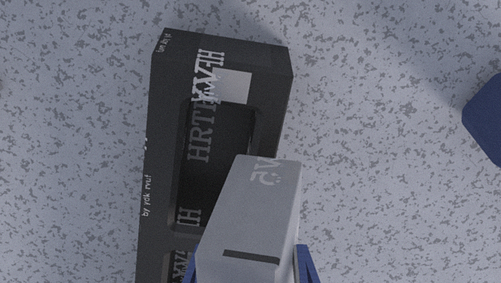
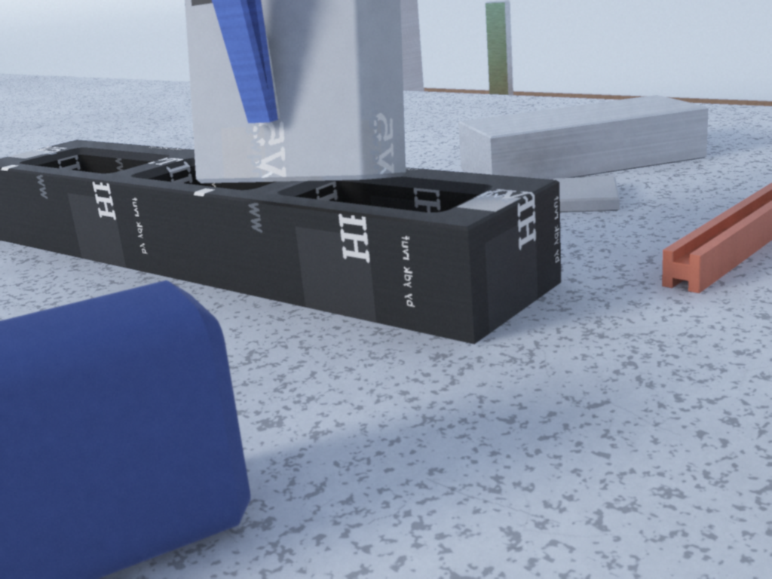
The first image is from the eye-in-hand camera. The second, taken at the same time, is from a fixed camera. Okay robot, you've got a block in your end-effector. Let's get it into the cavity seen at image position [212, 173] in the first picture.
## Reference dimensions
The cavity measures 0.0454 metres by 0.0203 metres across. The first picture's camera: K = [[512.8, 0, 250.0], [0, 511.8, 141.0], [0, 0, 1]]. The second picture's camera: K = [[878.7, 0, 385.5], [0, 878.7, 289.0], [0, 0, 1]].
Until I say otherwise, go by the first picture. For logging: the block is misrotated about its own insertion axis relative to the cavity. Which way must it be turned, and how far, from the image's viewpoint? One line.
clockwise 9 degrees
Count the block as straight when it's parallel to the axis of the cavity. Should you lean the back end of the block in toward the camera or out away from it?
toward
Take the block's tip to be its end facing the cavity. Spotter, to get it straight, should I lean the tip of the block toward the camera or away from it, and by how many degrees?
Away from the camera, 4°
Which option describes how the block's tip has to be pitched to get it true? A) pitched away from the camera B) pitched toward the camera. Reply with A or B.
A
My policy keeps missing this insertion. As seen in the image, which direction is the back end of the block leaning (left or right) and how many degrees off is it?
Left, 12 degrees
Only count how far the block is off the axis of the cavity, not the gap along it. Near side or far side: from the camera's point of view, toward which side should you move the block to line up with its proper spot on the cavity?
Near side
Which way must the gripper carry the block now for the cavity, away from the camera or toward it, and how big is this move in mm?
Toward the camera, 11 mm.
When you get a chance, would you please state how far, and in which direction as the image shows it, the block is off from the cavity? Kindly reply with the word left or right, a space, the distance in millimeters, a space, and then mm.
right 17 mm
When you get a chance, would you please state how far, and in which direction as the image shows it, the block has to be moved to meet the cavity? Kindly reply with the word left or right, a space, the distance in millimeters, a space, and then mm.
left 17 mm
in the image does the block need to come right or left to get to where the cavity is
left
